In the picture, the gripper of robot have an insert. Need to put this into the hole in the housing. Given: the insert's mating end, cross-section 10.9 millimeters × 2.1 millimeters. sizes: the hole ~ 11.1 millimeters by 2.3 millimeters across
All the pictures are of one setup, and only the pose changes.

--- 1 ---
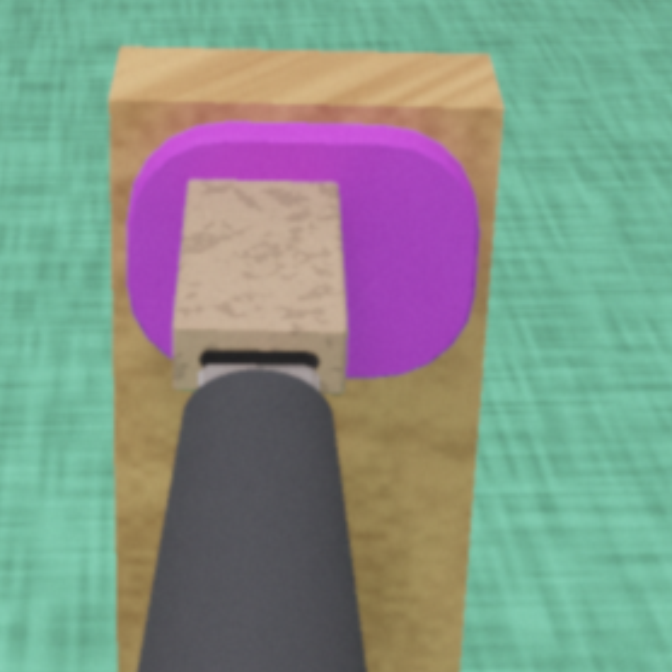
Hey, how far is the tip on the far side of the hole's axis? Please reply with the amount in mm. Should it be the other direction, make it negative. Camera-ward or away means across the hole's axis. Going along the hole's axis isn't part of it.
0
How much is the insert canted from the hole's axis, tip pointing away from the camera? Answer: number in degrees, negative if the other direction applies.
0.0

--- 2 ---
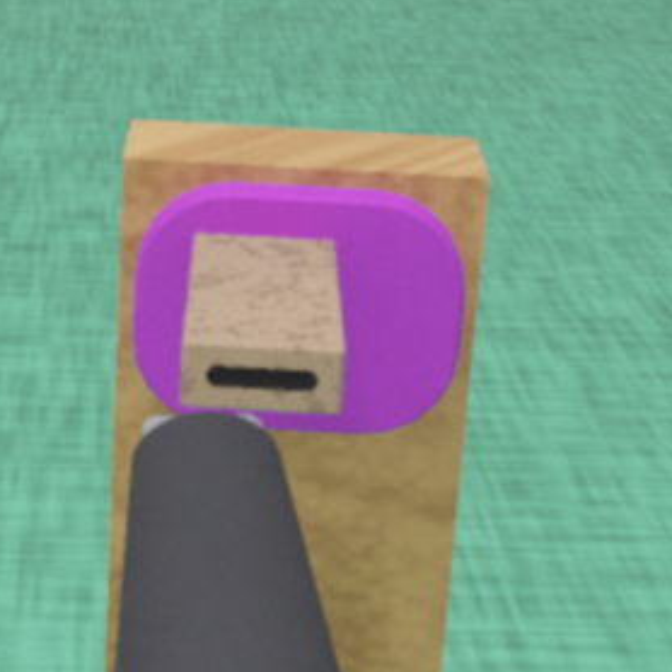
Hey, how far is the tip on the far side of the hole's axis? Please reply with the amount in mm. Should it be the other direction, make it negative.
-1
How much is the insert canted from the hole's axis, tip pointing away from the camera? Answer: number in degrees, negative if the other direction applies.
-1.3

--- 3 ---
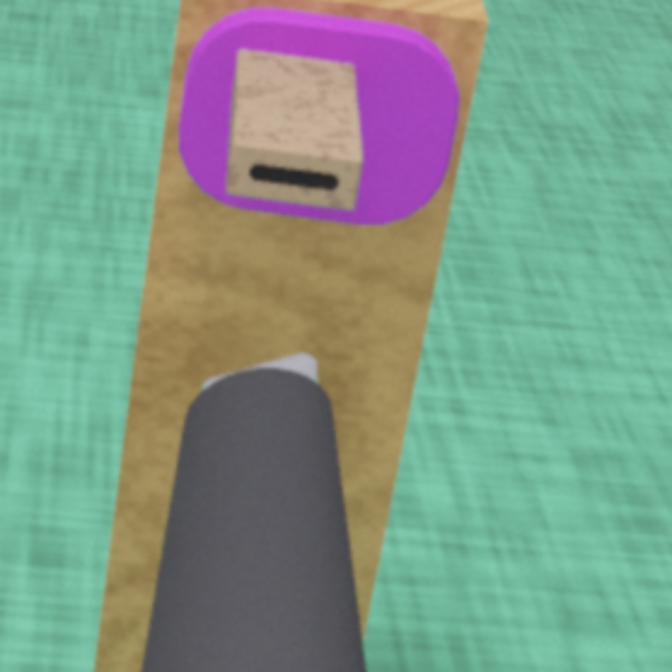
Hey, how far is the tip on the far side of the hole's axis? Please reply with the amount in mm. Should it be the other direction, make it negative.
-8
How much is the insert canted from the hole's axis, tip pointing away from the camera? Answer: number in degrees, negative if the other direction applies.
0.0

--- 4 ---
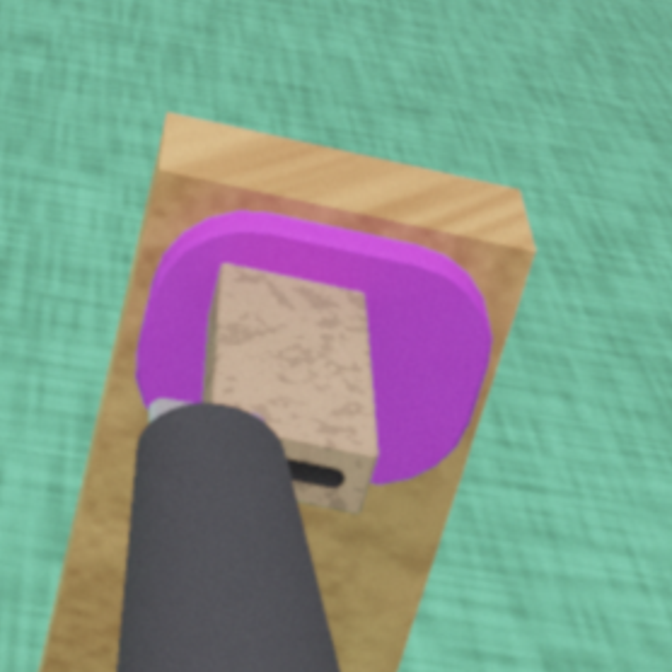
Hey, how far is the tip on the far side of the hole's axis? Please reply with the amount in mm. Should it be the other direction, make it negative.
-6
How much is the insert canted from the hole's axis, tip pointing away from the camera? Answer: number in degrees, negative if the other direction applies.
4.5

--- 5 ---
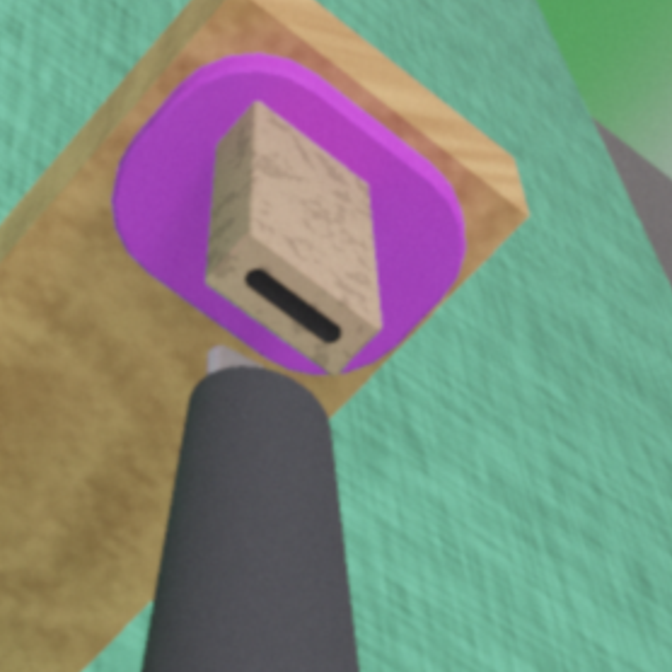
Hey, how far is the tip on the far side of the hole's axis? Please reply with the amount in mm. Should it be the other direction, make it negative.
4
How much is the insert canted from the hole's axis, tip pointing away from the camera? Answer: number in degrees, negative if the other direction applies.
0.1

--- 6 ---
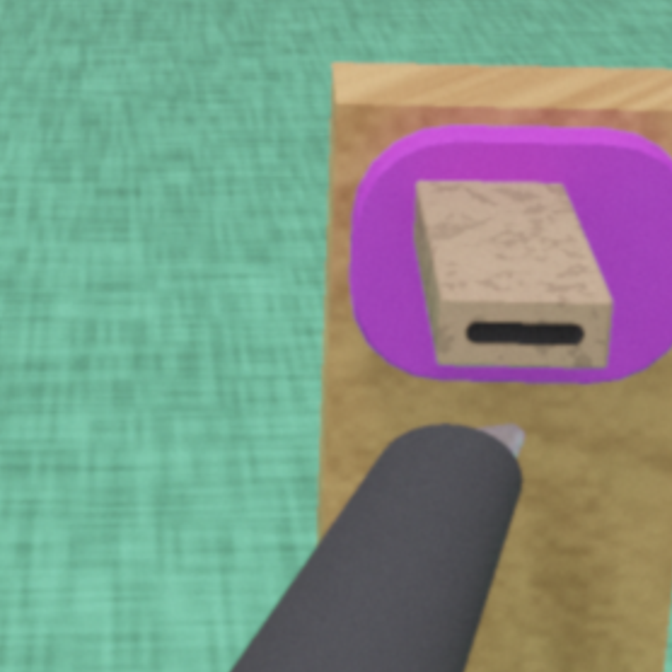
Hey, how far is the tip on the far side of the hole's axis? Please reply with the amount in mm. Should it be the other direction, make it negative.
5
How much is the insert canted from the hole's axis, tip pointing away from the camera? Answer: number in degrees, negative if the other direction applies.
5.4

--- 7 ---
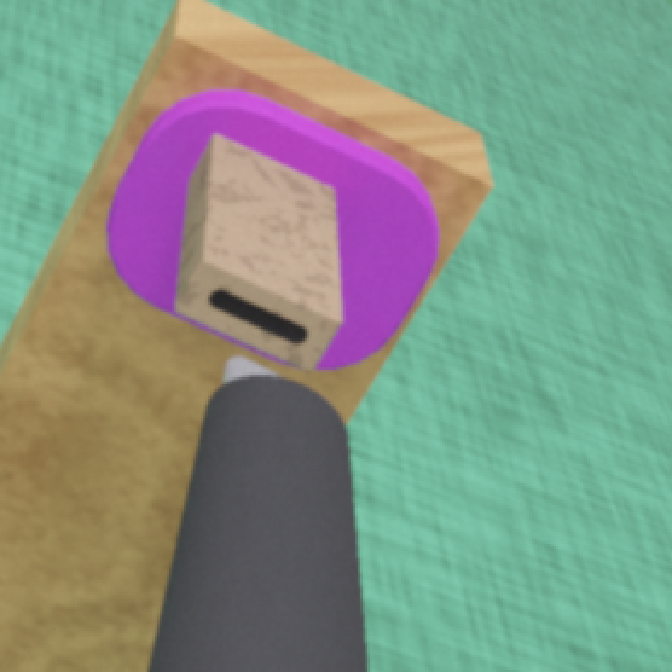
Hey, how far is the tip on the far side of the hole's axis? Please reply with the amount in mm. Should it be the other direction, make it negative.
-5
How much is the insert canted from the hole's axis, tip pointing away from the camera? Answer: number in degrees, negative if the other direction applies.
1.2

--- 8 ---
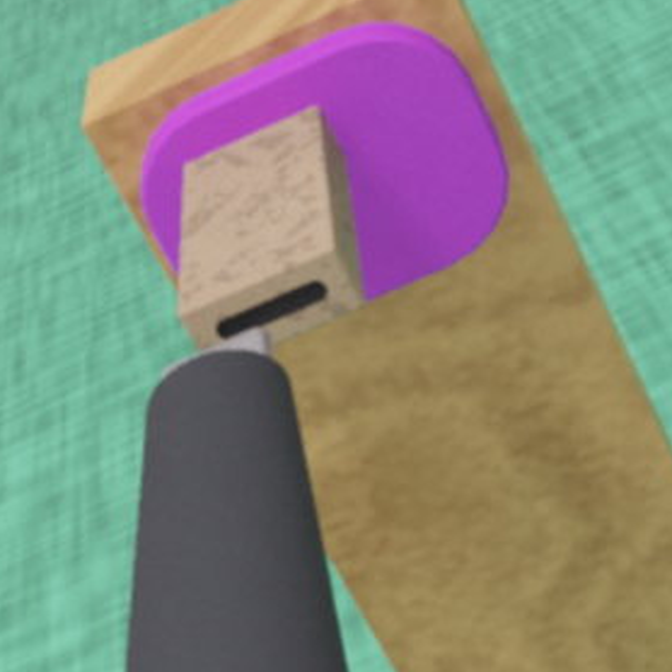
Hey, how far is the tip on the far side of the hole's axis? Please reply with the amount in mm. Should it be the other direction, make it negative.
2
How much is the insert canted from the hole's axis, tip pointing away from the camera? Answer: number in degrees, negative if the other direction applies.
-1.2
